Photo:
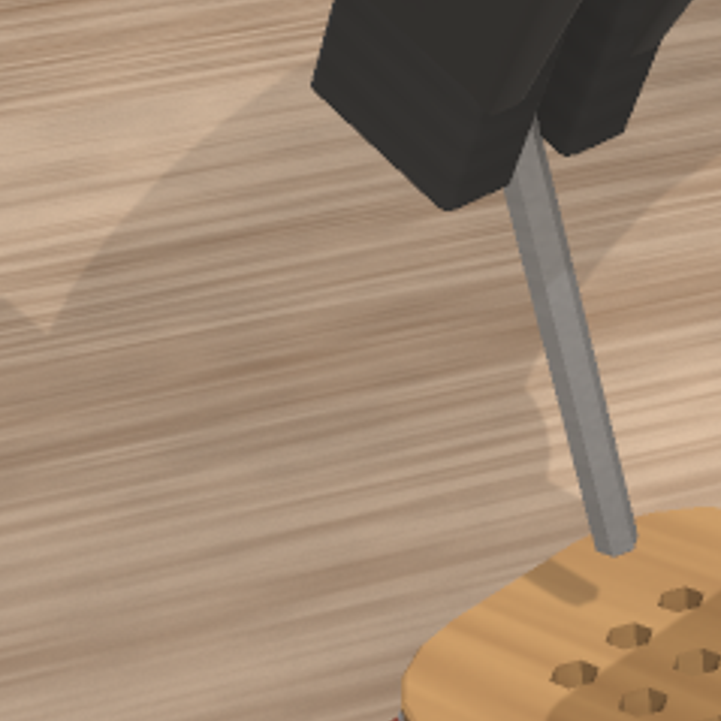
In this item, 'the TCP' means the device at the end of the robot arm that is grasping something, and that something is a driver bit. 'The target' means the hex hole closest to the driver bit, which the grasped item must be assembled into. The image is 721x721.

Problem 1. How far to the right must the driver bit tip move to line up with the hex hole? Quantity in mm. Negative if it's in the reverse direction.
0.1
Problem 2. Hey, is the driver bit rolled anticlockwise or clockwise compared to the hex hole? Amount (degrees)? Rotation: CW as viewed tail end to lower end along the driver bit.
Hard to tell from this view: somewhere between 7° clockwise and 23° anticlockwise. A closer look or another angle would help.
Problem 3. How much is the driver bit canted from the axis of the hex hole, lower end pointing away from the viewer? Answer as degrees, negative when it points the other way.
7
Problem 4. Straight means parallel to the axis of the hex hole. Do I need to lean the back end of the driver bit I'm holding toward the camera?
No.
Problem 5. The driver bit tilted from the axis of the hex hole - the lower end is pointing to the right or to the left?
right
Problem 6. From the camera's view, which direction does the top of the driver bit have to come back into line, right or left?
Right
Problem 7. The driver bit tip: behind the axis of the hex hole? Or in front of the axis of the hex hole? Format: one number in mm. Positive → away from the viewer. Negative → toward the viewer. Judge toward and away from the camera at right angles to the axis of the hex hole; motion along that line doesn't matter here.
-0.1
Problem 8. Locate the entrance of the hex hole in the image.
(629, 635)
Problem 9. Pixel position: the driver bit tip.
(617, 545)
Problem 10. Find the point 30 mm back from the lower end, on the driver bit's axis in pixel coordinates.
(537, 221)
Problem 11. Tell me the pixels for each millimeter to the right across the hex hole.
12.1
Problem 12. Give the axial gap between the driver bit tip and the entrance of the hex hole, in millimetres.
8.8 mm
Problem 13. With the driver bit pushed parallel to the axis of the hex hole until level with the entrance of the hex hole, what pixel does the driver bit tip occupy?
(627, 637)
